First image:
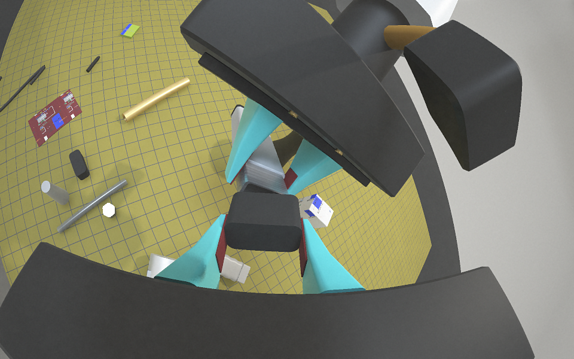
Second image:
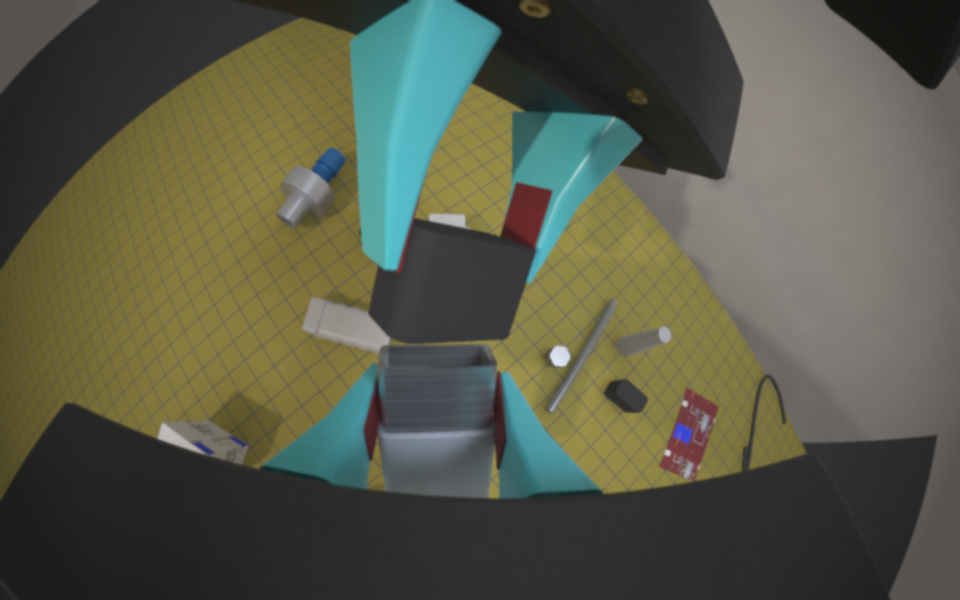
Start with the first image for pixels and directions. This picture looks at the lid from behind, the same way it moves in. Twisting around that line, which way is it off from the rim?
Counterclockwise.

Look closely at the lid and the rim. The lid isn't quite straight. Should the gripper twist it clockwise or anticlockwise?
clockwise

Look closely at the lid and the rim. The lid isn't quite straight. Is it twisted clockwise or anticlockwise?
anticlockwise

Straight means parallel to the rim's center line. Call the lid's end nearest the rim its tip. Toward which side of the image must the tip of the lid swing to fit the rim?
Left

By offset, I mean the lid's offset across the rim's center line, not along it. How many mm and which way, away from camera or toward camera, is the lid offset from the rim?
1 mm toward the camera.

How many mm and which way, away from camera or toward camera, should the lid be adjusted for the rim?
1 mm away from the camera.

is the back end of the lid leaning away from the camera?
no

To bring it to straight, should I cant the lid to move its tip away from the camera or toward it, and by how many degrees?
Tip toward the camera, 7°

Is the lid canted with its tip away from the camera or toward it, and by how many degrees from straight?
Tip away from the camera, 7°

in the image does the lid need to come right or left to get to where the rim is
right

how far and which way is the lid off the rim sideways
1 mm left
